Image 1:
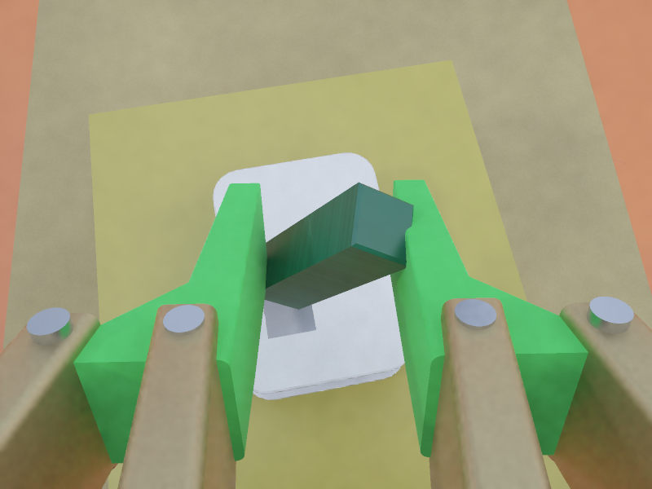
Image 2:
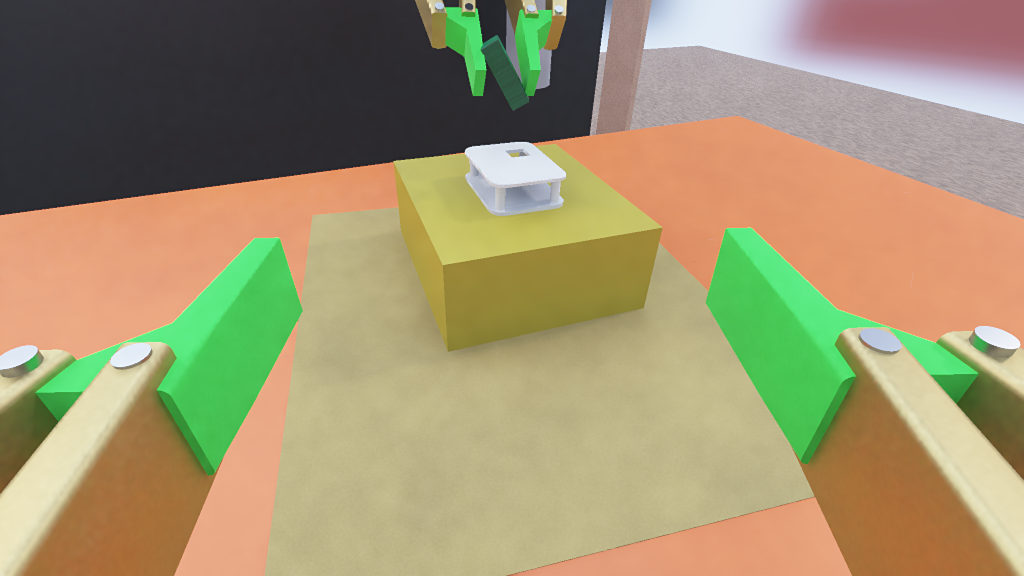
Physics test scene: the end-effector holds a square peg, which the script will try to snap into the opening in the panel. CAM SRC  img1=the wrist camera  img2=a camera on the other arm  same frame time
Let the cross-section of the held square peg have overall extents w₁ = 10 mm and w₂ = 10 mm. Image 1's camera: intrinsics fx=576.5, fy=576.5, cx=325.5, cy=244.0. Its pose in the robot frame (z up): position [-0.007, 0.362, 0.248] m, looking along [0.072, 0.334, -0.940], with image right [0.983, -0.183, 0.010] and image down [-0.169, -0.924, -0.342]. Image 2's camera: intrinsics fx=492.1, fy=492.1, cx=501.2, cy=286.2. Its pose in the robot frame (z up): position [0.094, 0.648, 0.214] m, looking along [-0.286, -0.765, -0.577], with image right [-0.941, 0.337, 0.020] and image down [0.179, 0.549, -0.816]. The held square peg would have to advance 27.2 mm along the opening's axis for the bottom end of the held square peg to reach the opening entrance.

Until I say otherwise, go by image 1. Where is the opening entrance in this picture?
(288, 310)
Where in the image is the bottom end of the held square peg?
(278, 278)
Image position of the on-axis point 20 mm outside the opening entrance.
(283, 287)
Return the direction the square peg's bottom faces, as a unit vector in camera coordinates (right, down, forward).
[-0.51, 0.27, 0.82]
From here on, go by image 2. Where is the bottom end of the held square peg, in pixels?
(520, 103)
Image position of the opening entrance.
(517, 153)
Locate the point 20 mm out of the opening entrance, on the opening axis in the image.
(519, 117)
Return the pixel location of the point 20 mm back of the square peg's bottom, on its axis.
(502, 69)
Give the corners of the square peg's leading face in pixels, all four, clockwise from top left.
(512, 105), (527, 96), (528, 102), (513, 110)
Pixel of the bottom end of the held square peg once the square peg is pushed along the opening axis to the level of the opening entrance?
(518, 152)
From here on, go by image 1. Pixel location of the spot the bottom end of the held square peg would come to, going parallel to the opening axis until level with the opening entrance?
(286, 311)
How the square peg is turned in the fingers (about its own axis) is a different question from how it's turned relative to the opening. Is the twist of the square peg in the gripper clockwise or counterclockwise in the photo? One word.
clockwise
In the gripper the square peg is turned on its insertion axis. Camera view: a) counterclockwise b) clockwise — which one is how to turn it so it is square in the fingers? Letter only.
a
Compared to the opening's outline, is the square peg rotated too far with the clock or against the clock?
with
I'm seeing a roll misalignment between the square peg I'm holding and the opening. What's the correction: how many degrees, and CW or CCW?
19° CCW
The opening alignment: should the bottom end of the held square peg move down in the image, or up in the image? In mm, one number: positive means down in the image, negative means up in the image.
-0.2
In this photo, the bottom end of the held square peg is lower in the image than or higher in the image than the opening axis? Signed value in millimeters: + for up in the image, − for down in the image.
-0.2
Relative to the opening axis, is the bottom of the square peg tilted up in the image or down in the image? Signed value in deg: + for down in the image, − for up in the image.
-1
